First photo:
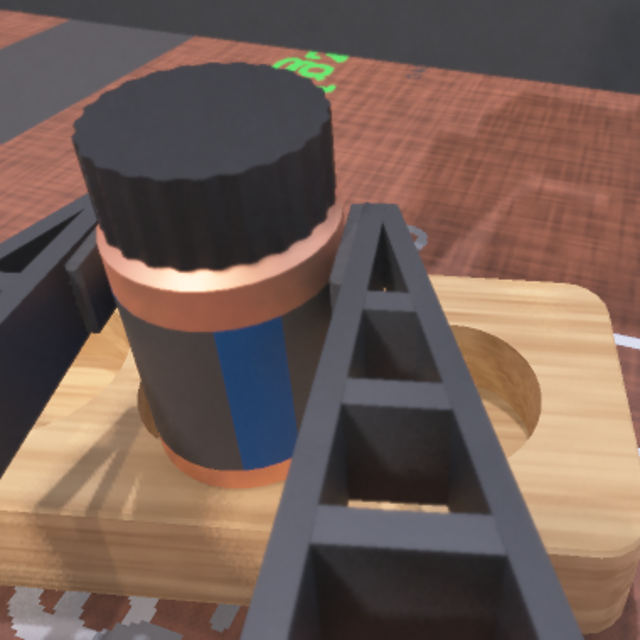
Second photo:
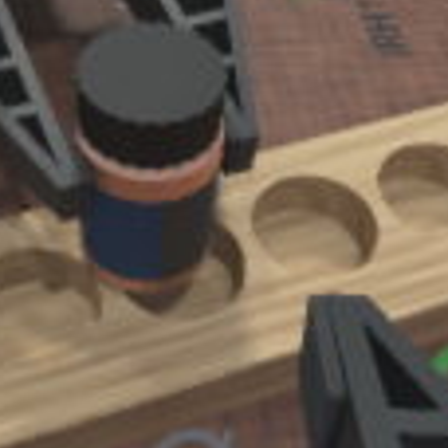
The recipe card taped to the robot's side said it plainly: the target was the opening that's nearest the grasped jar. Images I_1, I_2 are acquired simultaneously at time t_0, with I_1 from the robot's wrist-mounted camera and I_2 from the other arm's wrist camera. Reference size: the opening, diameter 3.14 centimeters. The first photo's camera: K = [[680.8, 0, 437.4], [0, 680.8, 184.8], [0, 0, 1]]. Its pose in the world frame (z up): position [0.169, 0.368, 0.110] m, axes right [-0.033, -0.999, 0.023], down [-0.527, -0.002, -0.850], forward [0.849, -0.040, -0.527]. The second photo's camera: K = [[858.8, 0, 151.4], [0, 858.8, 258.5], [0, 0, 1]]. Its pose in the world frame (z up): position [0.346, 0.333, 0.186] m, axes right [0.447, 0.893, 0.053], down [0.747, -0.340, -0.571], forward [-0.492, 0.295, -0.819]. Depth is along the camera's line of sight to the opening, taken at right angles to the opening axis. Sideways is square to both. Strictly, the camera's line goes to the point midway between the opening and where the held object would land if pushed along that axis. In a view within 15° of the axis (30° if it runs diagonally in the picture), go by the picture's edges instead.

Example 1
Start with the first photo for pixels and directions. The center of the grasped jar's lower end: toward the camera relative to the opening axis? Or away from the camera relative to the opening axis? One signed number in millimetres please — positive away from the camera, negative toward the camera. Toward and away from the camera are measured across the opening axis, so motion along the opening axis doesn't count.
-9
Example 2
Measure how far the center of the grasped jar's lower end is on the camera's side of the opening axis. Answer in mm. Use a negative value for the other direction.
9
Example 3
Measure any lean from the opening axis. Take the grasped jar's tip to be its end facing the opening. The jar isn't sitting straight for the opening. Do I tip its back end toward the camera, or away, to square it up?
Away
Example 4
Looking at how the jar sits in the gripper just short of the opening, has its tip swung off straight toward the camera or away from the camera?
Its tip has swung 2° away from the camera.
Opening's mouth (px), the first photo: [236, 375]
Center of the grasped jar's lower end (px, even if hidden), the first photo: [260, 408]
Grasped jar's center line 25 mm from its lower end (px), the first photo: [239, 292]
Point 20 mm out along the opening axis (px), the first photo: [219, 284]
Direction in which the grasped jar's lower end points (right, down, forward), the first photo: [-0.03, 0.83, 0.56]
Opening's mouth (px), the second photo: [179, 262]
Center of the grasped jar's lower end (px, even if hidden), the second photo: [144, 245]
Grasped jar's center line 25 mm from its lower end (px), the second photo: [147, 173]
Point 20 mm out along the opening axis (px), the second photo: [187, 209]
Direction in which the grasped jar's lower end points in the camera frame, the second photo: [-0.03, 0.60, 0.80]
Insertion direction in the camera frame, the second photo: [-0.05, 0.57, 0.82]
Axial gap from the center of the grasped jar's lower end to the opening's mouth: 1 mm
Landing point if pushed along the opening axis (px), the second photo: [144, 246]
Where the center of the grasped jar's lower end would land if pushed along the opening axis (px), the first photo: [261, 411]
